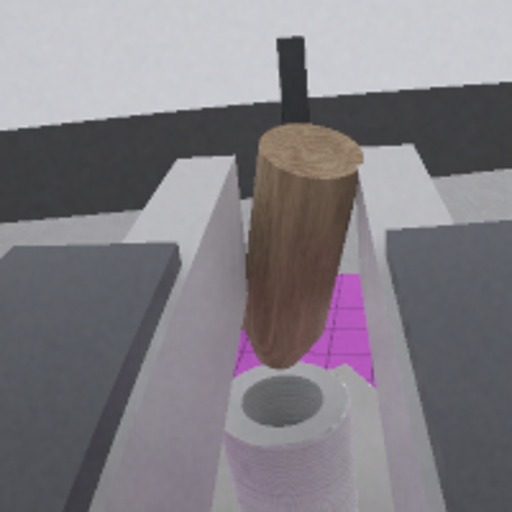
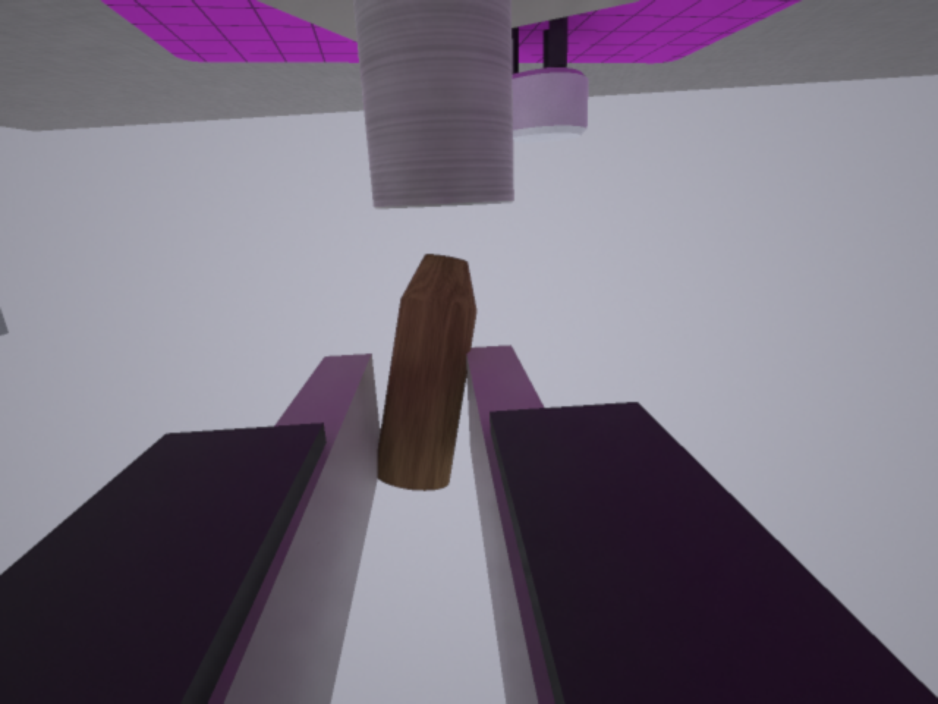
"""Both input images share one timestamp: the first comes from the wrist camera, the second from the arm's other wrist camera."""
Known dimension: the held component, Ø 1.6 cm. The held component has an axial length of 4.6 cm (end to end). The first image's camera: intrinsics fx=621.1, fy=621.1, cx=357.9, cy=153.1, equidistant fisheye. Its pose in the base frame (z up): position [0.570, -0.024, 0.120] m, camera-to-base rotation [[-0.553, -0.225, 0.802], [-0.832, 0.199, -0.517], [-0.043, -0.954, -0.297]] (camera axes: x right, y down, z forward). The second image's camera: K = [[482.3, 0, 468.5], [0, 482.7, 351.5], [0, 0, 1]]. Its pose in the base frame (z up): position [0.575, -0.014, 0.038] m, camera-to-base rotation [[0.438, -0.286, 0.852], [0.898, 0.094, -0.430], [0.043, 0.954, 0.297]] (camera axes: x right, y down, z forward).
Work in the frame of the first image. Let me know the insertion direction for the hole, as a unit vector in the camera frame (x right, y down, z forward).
[0.04, 0.95, 0.30]
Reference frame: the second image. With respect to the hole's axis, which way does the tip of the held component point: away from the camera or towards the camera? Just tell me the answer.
Away
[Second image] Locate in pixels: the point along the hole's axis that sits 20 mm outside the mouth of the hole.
(449, 307)
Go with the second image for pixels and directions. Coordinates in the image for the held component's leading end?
(446, 258)
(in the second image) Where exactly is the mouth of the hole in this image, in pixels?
(444, 205)
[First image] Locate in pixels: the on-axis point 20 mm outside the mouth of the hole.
(271, 317)
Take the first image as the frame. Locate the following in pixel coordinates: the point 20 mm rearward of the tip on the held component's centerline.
(290, 277)
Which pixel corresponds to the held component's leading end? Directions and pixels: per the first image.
(277, 351)
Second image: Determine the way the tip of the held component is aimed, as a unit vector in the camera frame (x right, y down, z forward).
[0.16, -0.99, -0.06]
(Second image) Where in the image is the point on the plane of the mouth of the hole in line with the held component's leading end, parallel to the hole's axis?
(443, 205)
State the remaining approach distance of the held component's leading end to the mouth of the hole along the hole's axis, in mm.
10 mm
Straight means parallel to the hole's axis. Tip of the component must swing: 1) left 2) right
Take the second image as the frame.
1
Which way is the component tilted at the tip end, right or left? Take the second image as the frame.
Right
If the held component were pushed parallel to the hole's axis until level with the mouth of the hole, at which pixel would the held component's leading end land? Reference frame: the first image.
(283, 392)
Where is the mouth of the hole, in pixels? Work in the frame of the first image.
(282, 399)
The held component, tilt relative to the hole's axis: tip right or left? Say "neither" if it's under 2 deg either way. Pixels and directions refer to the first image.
Left
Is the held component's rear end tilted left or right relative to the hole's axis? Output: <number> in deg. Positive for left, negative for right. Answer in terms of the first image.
-11
